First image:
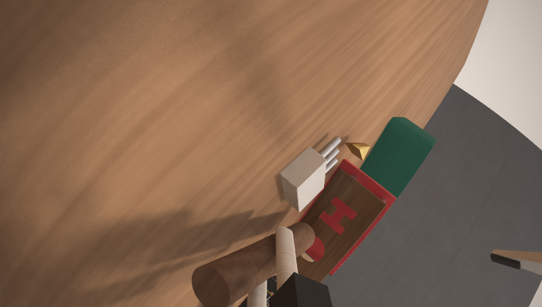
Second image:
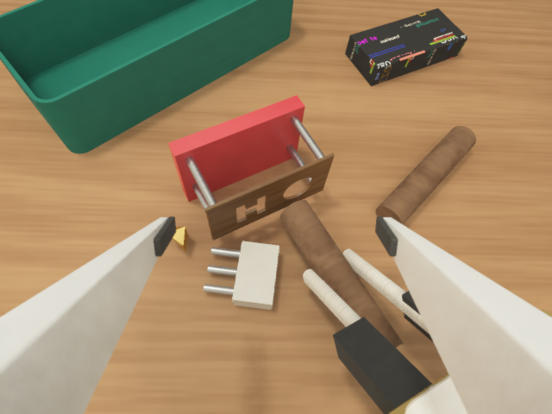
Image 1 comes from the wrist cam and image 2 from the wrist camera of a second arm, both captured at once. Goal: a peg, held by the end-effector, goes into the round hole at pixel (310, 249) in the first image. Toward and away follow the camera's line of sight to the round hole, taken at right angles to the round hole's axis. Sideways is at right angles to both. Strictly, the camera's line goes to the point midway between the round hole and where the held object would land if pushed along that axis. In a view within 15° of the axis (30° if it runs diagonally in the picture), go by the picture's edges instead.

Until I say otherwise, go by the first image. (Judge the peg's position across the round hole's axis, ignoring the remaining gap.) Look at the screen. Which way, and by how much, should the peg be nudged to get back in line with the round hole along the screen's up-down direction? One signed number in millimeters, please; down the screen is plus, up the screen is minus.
+12 mm
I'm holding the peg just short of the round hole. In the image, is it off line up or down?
up
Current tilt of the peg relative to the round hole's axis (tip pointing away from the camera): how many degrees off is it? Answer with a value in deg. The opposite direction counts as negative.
1
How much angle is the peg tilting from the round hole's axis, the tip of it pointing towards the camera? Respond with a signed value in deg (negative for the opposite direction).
-1
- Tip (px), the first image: (301, 235)
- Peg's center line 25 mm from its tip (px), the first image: (286, 245)
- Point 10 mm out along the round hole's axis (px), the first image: (305, 252)
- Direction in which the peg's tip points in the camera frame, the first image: [0.47, 0.04, 0.88]
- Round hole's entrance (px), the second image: (298, 188)
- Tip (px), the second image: (293, 210)
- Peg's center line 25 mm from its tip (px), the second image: (314, 242)
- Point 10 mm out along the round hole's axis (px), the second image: (306, 201)
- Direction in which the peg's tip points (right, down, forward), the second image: [-0.48, -0.76, 0.44]
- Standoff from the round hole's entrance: 8 mm
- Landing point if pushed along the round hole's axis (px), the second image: (287, 200)
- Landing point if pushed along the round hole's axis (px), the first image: (305, 233)
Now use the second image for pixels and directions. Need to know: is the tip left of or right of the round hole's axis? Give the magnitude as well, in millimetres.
9 mm left
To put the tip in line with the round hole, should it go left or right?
Right
